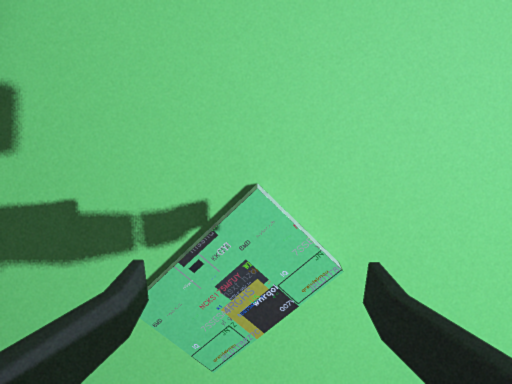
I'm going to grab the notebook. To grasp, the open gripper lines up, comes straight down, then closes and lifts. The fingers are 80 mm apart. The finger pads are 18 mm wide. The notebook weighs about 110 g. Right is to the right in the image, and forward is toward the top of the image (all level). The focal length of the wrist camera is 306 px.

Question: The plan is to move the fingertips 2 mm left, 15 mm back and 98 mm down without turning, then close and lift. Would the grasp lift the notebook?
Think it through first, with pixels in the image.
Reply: Open fingertips: [196, 214] and [312, 216]
Their height above the table: 8 mm
Way in: clear.
The fingers overlap it by 4 mm from their tips.
They meet a corner or a slope.
That's too steep for friction to hold.
Answer: No.

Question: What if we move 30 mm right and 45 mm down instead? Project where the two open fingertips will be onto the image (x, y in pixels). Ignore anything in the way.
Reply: [236, 228] and [395, 230]

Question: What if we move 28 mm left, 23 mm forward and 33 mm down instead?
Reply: [103, 193] and [283, 194]

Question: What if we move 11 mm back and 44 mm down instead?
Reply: [178, 248] and [334, 249]

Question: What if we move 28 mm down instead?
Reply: [167, 244] and [344, 246]

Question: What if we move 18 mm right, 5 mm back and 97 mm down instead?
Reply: [223, 201] and [342, 202]

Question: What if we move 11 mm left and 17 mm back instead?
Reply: [123, 317] and [332, 320]

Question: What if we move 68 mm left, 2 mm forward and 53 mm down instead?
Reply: [52, 218] and [203, 220]
